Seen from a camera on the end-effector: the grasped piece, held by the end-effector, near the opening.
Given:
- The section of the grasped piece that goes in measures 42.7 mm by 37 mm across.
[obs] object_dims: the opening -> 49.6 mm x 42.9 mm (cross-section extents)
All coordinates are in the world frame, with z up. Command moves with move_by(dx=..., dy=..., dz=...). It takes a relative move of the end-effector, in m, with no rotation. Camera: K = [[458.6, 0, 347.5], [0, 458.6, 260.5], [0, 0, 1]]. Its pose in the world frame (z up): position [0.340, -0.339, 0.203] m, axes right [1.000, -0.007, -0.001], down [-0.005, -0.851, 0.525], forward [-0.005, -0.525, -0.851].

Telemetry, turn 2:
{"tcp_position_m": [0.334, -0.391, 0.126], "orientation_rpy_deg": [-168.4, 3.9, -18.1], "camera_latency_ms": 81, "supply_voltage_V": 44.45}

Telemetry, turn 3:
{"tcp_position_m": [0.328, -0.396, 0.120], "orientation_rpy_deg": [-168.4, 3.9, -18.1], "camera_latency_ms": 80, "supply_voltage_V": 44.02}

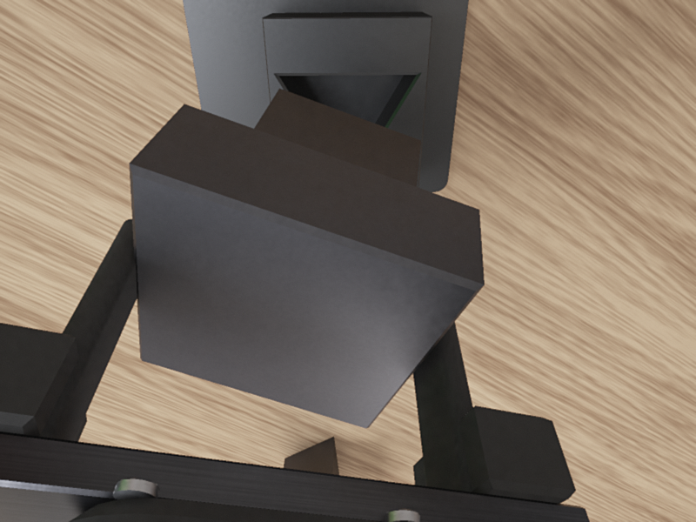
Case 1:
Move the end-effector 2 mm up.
move_by(dx=0.000, dy=0.000, dz=0.002)

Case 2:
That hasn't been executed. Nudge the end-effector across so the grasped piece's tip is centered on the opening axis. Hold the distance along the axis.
move_by(dx=0.002, dy=0.000, dz=0.000)

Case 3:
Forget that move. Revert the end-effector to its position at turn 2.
move_by(dx=0.006, dy=0.005, dz=0.006)

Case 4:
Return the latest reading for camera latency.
80 ms
